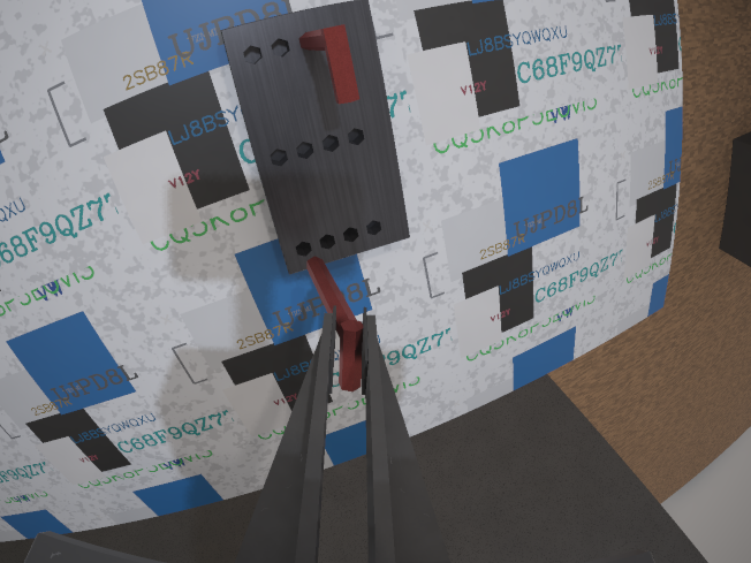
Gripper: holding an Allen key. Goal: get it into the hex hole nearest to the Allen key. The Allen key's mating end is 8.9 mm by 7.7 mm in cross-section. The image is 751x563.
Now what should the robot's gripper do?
Tilt the Allen key's rear end 2° farther from the camera, pivoting on its tip. Turn it 14° counterclockwise, as seen from its rear end. Shift the Allen key 2.2 mm left and 0.5 mm farther from the camera. Then push it straight in.
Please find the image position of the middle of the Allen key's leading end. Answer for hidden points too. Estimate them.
[314, 263]
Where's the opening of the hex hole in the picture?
[303, 248]
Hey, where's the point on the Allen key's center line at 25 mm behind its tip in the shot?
[326, 286]
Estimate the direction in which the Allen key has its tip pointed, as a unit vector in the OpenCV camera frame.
[-0.28, -0.37, 0.89]
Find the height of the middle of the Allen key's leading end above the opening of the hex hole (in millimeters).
20.5
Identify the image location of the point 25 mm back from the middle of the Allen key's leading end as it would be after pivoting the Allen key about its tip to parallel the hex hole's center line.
[325, 288]
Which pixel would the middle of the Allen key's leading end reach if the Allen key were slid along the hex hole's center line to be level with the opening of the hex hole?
[307, 246]
